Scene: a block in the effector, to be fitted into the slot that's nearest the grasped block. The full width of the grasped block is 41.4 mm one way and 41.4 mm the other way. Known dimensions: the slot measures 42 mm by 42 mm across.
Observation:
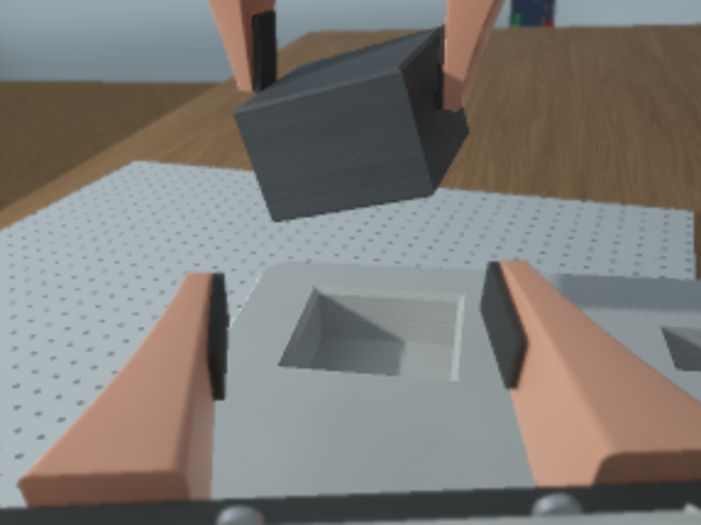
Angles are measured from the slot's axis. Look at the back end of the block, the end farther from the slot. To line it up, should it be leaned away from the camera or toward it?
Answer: Toward it
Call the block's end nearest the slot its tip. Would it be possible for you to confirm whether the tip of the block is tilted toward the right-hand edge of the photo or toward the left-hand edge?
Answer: It is tilted toward the right-hand edge.
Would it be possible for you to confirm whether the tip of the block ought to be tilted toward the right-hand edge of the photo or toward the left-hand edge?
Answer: It ought to be tilted toward the left-hand edge.
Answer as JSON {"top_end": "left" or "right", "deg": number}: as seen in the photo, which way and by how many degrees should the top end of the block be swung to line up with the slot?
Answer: {"top_end": "right", "deg": 15}
